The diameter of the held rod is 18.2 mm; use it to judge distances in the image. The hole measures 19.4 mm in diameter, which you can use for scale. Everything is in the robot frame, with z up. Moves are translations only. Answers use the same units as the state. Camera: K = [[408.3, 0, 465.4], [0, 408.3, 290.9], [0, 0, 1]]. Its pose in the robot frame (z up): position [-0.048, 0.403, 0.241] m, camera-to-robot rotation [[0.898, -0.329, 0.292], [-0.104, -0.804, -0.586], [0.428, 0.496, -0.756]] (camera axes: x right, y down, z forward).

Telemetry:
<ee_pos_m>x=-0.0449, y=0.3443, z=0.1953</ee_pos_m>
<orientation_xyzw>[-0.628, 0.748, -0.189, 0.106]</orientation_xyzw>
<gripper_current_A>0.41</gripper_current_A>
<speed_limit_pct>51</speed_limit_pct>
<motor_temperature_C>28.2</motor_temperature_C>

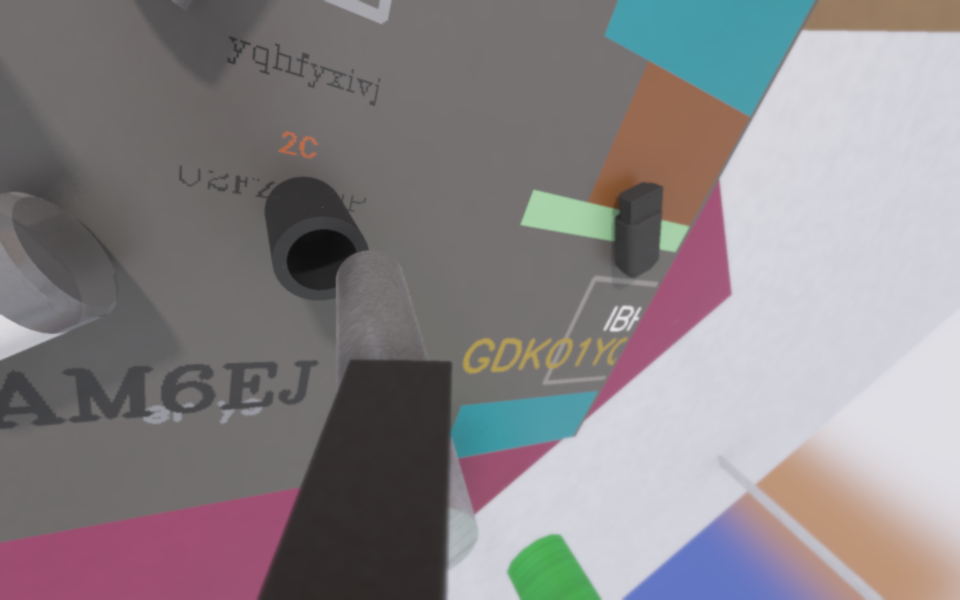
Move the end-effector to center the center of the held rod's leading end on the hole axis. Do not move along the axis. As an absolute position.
x=-0.0548, y=0.3478, z=0.1953
